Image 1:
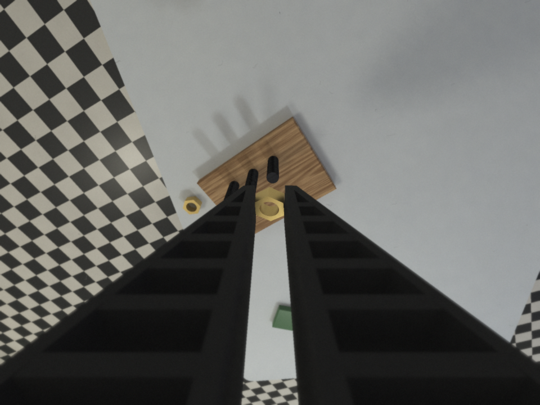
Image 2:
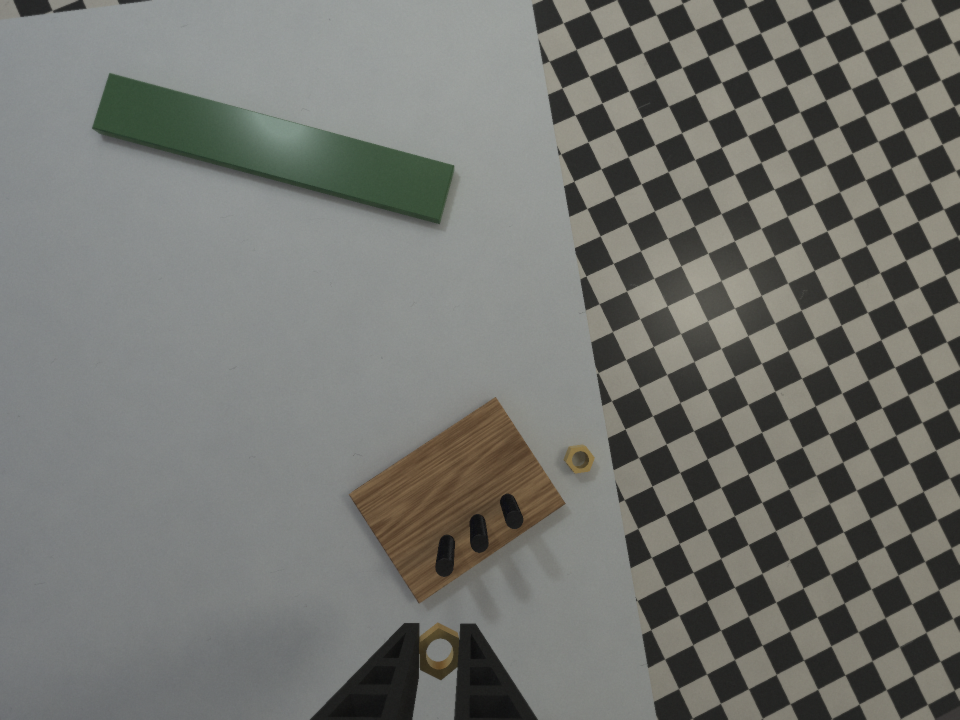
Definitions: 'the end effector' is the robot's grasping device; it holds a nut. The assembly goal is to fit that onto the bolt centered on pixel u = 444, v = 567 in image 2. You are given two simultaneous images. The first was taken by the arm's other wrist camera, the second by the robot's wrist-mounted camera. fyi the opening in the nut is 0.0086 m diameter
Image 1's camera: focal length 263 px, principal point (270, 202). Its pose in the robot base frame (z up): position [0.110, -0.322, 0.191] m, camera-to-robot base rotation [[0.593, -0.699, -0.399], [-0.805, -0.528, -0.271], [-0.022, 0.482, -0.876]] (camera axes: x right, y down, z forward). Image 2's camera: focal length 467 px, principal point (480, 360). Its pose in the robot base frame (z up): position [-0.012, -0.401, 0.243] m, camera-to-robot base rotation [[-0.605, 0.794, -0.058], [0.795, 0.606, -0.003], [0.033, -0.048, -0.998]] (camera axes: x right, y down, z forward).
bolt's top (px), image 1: (272, 178)
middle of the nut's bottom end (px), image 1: (271, 199)
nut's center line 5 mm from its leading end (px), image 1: (269, 206)
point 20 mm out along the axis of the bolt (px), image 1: (272, 192)
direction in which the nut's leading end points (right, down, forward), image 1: [0.11, -0.65, 0.75]
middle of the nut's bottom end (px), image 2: (438, 646)
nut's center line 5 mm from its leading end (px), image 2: (439, 652)
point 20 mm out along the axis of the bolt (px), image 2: (442, 588)
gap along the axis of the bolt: 44.1 mm
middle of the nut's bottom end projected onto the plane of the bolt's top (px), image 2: (444, 588)
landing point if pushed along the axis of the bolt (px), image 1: (272, 165)
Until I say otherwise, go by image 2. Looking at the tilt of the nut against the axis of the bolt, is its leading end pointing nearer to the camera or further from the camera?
further
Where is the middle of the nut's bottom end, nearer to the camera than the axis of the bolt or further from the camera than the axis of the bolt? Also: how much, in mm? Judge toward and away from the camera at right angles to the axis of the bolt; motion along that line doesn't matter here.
8.4 mm further
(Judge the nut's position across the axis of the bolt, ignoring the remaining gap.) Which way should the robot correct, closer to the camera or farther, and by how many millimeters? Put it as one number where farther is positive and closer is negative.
-8.4 mm
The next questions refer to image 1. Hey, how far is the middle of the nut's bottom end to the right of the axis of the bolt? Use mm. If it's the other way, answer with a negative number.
-0.5
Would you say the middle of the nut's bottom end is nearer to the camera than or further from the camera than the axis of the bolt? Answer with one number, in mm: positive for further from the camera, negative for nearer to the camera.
-8.4
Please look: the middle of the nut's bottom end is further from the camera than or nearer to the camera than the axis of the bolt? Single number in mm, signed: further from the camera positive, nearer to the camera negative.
-8.4
